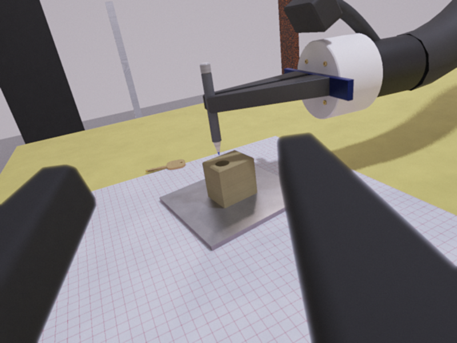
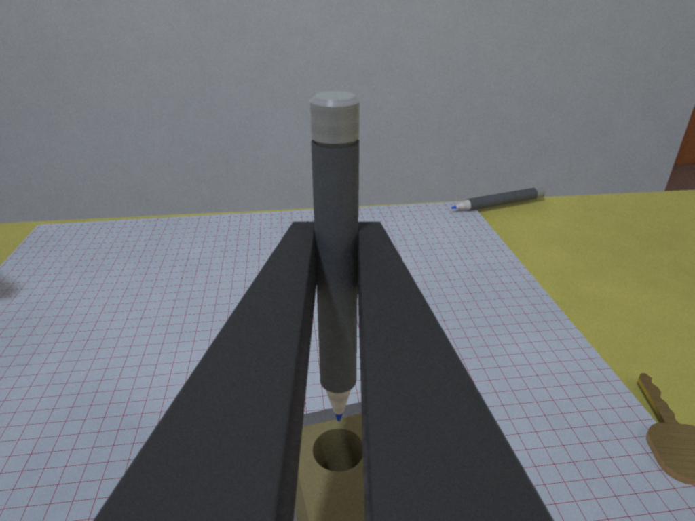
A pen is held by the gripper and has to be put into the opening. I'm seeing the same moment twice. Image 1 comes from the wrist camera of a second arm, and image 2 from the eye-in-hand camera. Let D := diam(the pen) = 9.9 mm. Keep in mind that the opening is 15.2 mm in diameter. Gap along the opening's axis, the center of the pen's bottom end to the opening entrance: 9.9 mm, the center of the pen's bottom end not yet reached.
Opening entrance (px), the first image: [222, 163]
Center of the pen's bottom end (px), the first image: [219, 155]
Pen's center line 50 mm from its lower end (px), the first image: [211, 107]
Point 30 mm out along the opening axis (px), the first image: [218, 136]
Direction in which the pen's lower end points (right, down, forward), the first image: [0.13, 0.89, 0.43]
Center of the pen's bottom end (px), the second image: [338, 420]
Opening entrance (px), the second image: [338, 449]
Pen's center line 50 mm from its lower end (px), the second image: [336, 273]
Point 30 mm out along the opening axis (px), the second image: [337, 373]
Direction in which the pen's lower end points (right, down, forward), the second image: [0.00, 0.86, 0.51]
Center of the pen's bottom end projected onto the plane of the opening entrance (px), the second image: [339, 443]
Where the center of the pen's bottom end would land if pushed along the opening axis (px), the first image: [220, 163]
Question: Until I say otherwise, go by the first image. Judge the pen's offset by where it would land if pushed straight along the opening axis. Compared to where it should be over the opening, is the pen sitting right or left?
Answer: left
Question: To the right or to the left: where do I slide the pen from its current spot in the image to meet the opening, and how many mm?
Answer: To the right, 2.0 mm
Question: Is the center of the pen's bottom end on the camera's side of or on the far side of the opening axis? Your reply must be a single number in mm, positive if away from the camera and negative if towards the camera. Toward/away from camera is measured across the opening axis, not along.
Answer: -0.3
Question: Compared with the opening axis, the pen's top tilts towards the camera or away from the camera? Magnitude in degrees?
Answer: 0.0 deg
